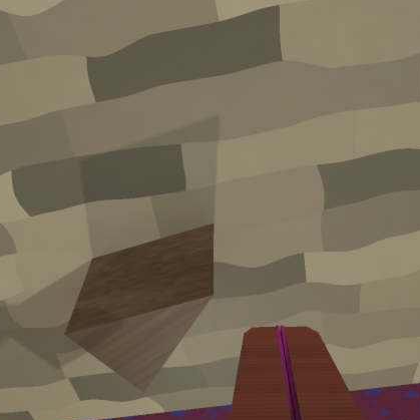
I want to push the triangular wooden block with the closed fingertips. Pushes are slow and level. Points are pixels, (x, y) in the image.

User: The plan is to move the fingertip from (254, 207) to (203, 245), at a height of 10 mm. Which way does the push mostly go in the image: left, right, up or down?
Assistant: left

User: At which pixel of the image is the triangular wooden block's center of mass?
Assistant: (146, 300)

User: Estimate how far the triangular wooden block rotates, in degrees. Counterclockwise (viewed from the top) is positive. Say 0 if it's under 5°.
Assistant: 0
